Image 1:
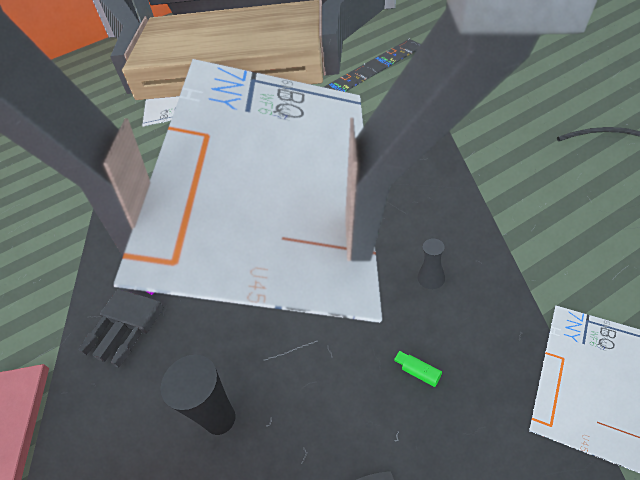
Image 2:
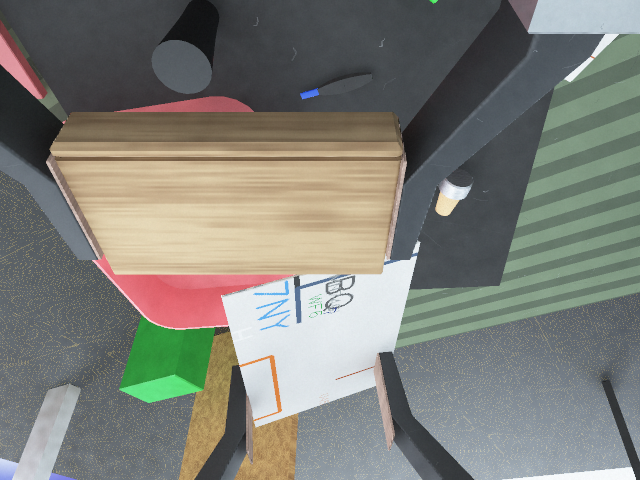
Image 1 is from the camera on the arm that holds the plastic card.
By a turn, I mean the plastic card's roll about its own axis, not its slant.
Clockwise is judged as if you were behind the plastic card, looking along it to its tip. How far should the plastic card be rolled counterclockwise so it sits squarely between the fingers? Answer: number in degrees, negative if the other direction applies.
14
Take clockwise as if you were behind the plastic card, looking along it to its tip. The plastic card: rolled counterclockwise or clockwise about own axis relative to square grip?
Clockwise
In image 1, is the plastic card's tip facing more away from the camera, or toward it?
Away
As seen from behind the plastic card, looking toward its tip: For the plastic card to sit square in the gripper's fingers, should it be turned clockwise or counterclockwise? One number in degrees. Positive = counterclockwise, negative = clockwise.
14
